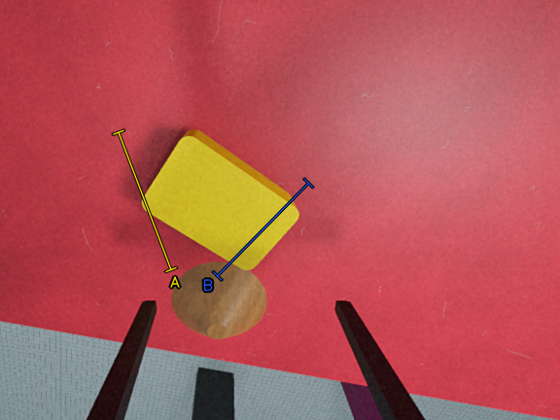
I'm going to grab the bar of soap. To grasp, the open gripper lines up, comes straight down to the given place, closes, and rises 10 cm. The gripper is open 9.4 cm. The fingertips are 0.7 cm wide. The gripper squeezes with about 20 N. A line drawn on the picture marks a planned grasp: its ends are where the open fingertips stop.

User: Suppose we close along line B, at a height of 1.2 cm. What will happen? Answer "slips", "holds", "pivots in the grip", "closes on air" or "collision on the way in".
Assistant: holds
